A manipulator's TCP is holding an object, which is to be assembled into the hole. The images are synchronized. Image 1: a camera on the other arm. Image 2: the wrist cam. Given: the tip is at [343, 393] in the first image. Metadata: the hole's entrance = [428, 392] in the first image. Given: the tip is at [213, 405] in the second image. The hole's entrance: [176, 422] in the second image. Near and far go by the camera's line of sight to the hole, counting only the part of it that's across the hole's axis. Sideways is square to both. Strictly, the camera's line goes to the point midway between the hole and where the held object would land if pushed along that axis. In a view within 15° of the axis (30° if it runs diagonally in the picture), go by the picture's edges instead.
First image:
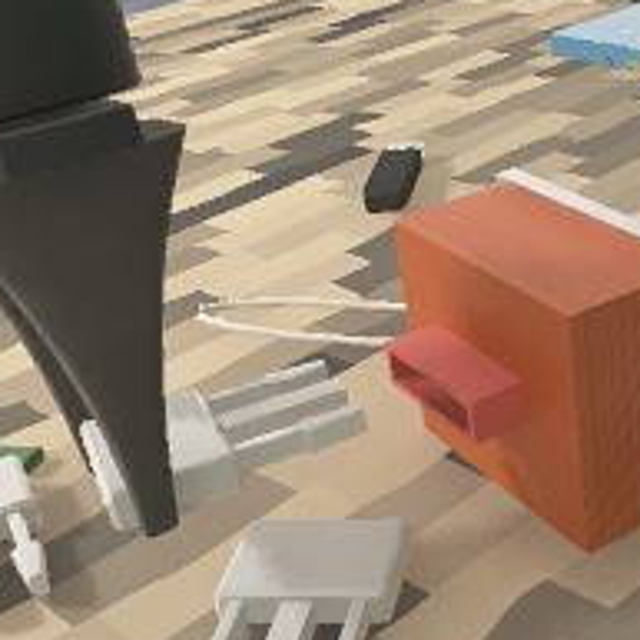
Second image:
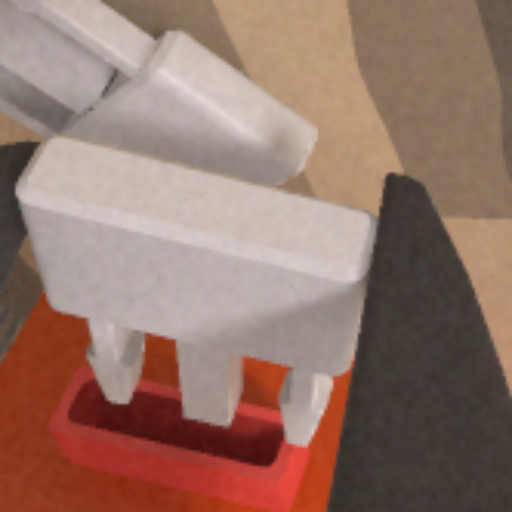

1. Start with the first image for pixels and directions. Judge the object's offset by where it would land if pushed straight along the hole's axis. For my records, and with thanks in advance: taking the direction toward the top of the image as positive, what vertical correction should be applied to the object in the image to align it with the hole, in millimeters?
-5.6 mm
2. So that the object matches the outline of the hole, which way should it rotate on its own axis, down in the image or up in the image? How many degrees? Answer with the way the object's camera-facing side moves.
Down, 3°
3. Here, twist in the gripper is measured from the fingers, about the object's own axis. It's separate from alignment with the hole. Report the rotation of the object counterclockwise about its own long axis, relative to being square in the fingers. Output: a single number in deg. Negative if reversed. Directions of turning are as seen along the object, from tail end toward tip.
-6
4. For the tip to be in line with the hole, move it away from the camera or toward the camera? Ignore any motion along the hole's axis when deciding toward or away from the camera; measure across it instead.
Toward
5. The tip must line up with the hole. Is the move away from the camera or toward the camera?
Toward
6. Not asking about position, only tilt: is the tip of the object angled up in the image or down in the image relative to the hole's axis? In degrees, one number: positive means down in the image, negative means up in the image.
3
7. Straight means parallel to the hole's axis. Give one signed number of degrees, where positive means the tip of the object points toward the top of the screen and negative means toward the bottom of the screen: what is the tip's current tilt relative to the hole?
-3
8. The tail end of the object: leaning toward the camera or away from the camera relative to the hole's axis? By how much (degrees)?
Away, 7°
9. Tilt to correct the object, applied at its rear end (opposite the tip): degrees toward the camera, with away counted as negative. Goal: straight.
7°
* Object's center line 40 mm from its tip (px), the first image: [126, 466]
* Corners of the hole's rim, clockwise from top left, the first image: [389, 351], [466, 407], [470, 436], [393, 378]
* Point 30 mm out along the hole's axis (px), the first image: [281, 452]
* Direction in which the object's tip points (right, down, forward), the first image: [0.87, -0.29, 0.39]
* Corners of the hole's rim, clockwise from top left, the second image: [85, 377], [288, 425], [272, 469], [63, 420]
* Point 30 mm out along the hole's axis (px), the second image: [128, 311]
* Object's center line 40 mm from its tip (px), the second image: [204, 231]
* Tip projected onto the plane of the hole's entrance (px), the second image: [229, 448]
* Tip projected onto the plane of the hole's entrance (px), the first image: [406, 368]
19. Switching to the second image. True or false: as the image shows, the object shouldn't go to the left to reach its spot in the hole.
False
